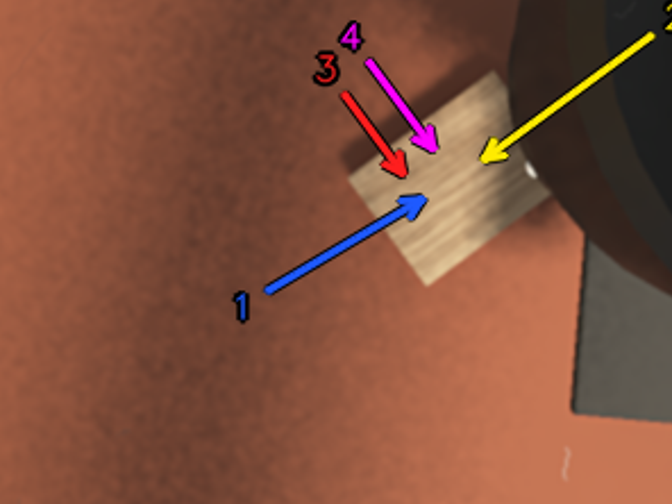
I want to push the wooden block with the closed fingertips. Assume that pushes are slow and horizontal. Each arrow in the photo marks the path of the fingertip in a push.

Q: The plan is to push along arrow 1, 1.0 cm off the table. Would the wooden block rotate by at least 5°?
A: No
